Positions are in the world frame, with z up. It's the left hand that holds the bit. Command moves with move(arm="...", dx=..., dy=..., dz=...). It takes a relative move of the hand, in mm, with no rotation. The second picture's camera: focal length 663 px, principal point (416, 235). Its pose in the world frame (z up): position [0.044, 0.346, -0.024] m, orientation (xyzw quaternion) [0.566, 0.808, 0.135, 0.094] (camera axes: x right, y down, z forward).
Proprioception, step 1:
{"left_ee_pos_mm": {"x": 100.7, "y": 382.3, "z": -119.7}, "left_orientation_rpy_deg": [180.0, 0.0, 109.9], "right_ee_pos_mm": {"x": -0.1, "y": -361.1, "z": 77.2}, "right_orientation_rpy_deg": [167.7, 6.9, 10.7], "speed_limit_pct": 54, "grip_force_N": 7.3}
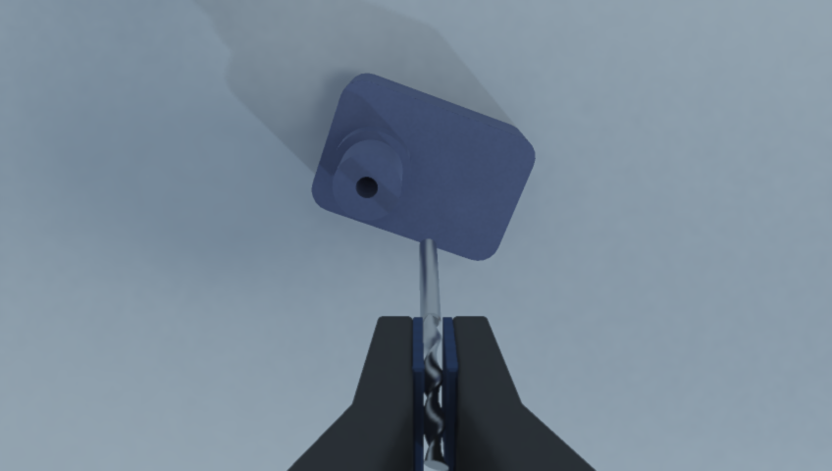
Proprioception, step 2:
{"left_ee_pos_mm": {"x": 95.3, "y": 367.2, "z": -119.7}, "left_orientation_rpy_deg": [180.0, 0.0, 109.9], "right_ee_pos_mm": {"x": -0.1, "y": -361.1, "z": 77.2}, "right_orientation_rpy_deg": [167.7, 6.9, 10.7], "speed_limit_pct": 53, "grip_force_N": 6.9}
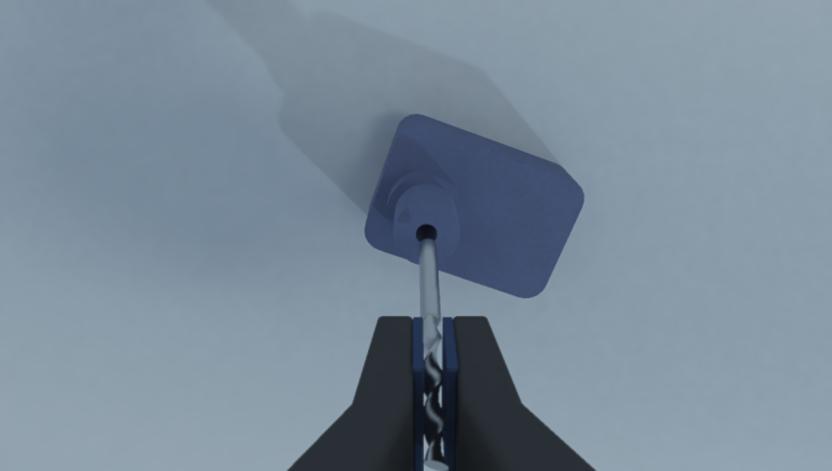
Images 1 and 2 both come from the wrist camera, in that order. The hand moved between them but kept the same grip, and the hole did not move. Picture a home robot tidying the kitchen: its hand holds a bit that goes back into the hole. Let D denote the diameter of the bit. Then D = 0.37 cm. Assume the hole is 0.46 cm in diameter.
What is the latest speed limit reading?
53%
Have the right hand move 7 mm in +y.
move(arm="right", dx=0.0, dy=7.0, dz=0.0)
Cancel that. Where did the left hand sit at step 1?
{"x": 100.7, "y": 382.3, "z": -119.7}
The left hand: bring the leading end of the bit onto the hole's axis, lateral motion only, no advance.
move(arm="left", dx=-1.0, dy=-0.6, dz=0.0)
